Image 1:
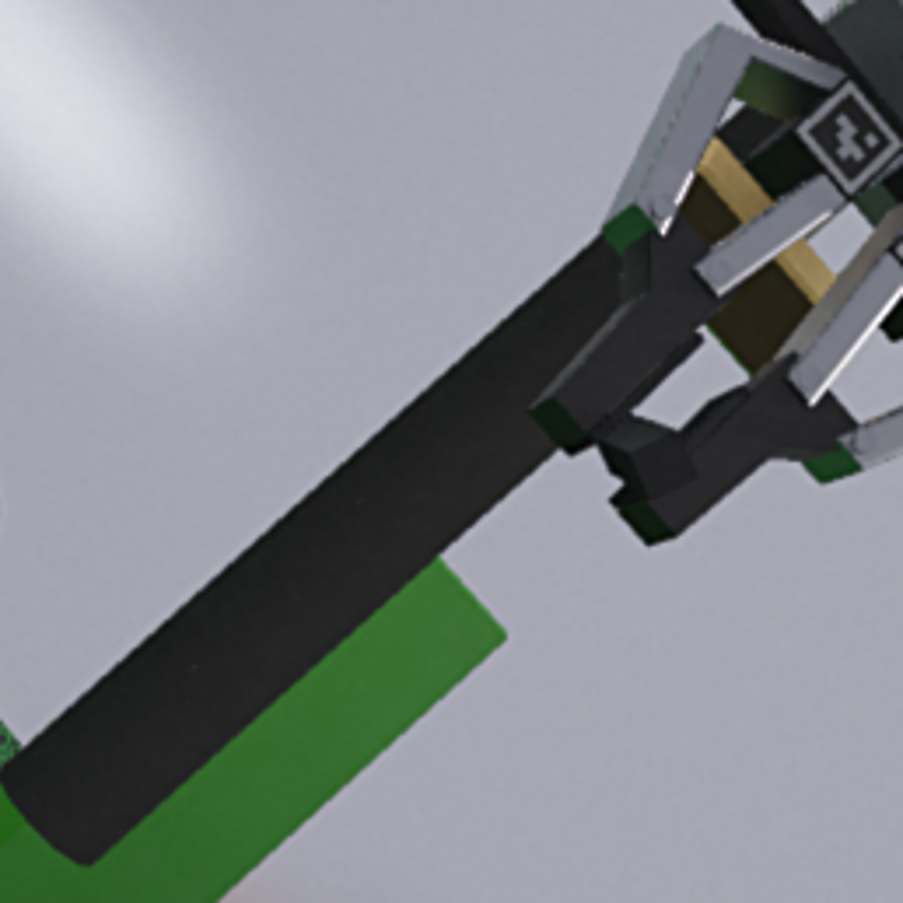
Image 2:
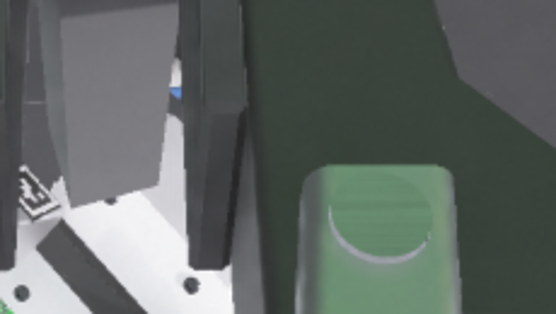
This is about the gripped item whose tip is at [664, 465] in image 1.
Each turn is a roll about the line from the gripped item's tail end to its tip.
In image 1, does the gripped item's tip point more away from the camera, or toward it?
toward
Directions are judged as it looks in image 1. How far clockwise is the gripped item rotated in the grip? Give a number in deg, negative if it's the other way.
+16
